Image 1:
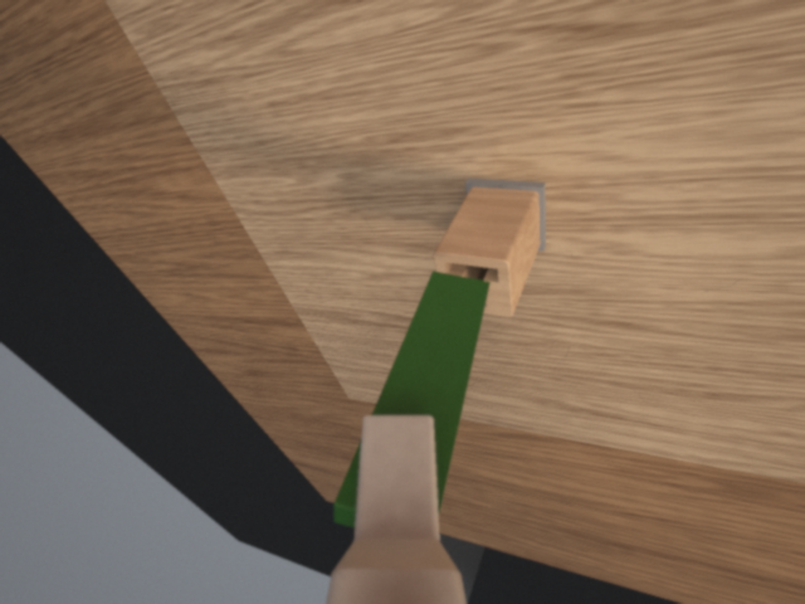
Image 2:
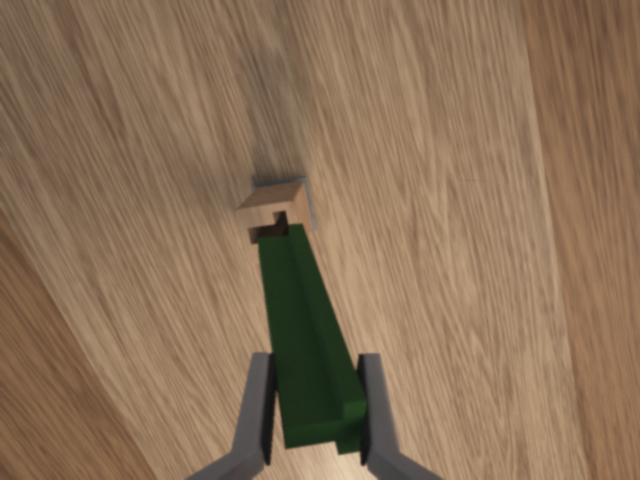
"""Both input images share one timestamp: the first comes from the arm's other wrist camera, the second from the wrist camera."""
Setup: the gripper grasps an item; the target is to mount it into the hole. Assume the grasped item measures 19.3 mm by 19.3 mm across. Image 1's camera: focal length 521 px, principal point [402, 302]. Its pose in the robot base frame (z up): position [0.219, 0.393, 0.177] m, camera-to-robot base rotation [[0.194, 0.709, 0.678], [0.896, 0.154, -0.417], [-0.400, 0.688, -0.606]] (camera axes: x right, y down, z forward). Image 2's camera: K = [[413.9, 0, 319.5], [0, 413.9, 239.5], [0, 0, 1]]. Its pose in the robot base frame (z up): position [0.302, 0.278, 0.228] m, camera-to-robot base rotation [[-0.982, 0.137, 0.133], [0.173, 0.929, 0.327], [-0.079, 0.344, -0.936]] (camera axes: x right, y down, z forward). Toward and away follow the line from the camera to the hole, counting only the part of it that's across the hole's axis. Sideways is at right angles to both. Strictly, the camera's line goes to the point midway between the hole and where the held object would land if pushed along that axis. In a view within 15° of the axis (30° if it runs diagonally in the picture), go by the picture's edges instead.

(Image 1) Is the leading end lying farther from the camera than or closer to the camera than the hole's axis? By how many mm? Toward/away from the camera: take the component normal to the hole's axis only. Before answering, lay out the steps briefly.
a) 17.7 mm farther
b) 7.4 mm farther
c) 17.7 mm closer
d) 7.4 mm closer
Image 1: leading end at [457, 300], hole at [473, 285]
Image 2: leading end at [280, 243], hole at [269, 233]
Let g be the gap along the axis, d the offset away from image 1's camera, and s the offset to the right in image 1
s ≈ -2.9 mm
In image 1 it looks 6.7 mm out along the axis: 0.74 g + 0.67 d + 0.01 s = 6.7
In image 2 it looks 6.3 mm across the axis (right is positive): -0.96 d + 0.28 s = 6.3
Solving: g = 15.8 mm, d = -7.4 mm
Final answer: d
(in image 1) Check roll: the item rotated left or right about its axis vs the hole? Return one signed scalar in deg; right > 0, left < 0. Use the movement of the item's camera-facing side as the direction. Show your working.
Across its leading end, its midline runs from [429, 294] to [485, 305]
Matched to the hole, that would run from [429, 299] to [485, 301]
So it's rolled about 12° right
Final answer: 12
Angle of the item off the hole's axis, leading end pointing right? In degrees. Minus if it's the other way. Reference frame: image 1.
-5
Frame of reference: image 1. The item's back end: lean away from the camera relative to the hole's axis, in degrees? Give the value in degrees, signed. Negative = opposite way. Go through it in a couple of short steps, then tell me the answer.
If it were straight, the item would be seen about 50° from end-on
It's seen about 32° from end-on
Its back end leans 50 - 32 = 18° closer to the camera, so its leading end points farther from the camera
Final answer: -18
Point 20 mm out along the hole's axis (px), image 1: [454, 324]
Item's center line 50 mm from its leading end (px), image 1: [427, 397]
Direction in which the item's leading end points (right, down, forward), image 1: [0.25, -0.51, 0.82]
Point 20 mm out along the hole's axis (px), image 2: [260, 248]
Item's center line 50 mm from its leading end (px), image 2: [297, 317]
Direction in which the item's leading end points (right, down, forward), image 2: [-0.20, -0.48, 0.85]
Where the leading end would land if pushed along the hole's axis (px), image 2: [285, 232]
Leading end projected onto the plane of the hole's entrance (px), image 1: [472, 269]
